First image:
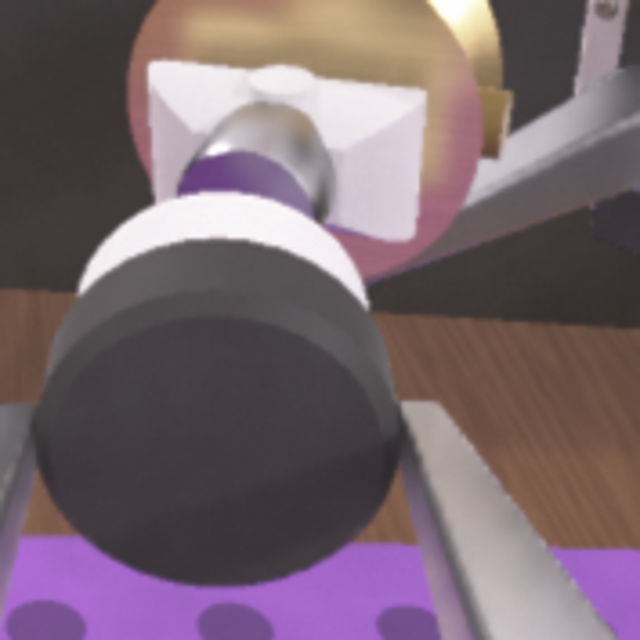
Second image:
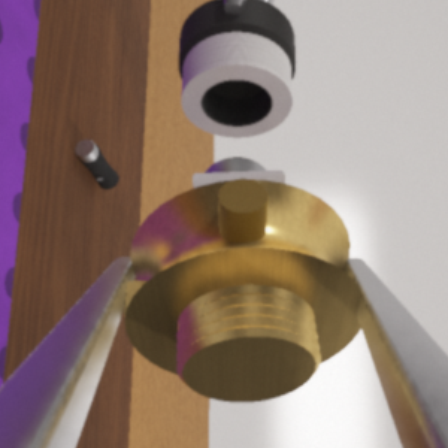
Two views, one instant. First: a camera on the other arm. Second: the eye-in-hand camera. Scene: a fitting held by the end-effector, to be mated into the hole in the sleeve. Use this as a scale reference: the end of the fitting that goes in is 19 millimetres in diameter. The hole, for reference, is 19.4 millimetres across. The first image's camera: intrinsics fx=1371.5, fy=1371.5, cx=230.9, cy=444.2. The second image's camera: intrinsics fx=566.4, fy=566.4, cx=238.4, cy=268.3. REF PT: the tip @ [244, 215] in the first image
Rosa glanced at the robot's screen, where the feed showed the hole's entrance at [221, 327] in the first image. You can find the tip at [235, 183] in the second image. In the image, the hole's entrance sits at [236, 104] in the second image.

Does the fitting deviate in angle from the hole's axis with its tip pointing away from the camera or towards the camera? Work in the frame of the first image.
away
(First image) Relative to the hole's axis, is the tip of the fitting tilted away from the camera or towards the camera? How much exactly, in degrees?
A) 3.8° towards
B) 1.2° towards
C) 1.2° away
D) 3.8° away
D
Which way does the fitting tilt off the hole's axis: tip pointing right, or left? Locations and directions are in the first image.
left
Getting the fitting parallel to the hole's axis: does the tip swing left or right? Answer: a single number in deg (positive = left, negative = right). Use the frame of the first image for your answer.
-16.1
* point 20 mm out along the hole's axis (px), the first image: [225, 242]
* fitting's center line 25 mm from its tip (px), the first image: [295, 130]
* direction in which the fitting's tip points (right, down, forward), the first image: [-0.29, 0.60, -0.74]
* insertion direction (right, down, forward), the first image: [-0.01, 0.58, -0.81]
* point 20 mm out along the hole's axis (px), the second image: [236, 163]
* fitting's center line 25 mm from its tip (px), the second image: [240, 255]
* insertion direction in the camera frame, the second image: [0.00, -0.92, 0.39]
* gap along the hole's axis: 27.8 mm
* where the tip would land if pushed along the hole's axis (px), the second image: [236, 99]
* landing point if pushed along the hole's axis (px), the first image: [243, 329]
